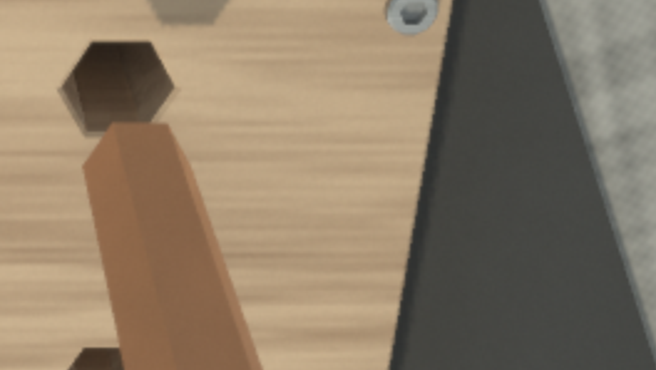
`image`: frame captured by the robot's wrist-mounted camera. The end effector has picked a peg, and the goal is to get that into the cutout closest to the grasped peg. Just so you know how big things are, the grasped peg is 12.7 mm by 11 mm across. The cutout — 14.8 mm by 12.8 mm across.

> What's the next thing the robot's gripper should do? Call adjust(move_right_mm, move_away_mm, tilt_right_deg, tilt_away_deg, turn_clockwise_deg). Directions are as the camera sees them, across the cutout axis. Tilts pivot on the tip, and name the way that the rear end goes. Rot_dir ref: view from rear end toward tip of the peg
adjust(0.6, -0.4, 0, 0, 0)
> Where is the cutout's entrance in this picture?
(118, 88)
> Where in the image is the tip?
(136, 166)
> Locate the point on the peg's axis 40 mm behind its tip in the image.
(189, 353)
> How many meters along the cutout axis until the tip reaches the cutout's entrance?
0.0217 m
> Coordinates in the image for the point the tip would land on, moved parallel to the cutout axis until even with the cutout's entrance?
(115, 92)
